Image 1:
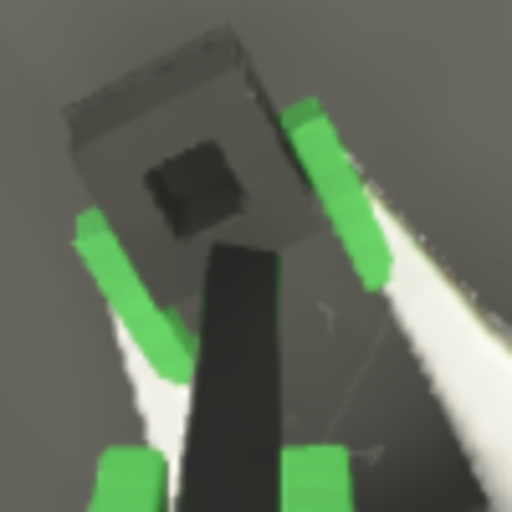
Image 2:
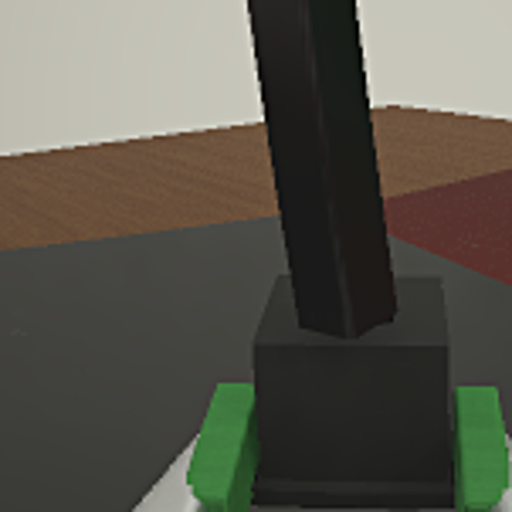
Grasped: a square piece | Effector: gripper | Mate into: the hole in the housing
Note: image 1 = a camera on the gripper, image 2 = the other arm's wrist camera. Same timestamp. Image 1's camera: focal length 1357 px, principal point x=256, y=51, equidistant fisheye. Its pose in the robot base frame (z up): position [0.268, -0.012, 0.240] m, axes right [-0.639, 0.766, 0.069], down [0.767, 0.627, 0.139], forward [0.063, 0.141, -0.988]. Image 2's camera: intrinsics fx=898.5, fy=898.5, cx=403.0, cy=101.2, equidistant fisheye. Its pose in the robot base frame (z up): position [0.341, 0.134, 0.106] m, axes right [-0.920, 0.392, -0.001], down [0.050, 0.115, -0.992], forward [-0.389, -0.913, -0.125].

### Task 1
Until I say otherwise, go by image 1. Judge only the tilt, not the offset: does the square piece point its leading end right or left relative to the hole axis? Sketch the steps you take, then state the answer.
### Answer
Leading end at x=240, y=279
50 mm back along its center line: x=228, y=474
If it were straight, that would be at x=279, y=444
The difference has a component of 56.5 px left
At about 9.84 px/mm, that's 56.5 / 9.84 = 5.7 mm
Its tail end leans asin(5.7 / 50) = 7° that way, so its leading end points right
Final answer: right
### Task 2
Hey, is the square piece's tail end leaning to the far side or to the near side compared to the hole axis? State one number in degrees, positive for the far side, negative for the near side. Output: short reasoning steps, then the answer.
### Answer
Leading end at x=240, y=279
50 mm back along its center line: x=228, y=474
If it were straight, that would be at x=279, y=444
The difference has a component of 20.7 px to the far side
At about 8.58 px/mm, that's 20.7 / 8.58 = 2.4 mm
Its tail end leans asin(2.4 / 50) = 3° that way, so its leading end points to the near side
Final answer: 3
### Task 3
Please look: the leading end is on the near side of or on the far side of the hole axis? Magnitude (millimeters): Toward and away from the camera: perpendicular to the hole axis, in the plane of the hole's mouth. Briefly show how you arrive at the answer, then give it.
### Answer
Image 1: leading end at x=240, y=279, hole at x=196, y=192
Image 2: leading end at x=348, y=318, hole at x=355, y=307
Let g be the gap along the axis, d the offset away from image 1's camera, and s the offset to the right in image 1
s ≈ 3.5 mm
In image 1 it looks 12.7 mm out along the axis: 0.28 g + 0.96 d - 0.03 s = 12.7
In image 2 it looks -1.4 mm out along the axis: 0.92 g - 0.37 d - 0.13 s = -1.4
Solving: g = 3.9 mm, d = 12.2 mm
Final answer: far side, 12.2 mm
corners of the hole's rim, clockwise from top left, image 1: x=141, y=175, x=214, y=138, x=251, y=207, x=179, y=244
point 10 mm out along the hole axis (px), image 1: x=200, y=213
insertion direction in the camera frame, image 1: [-0.09, -0.18, 0.98]
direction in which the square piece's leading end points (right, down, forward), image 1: [0.02, -0.24, 0.97]
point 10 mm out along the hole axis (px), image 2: x=354, y=241
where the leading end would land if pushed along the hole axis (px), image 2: x=349, y=345
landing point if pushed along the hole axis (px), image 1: x=238, y=270
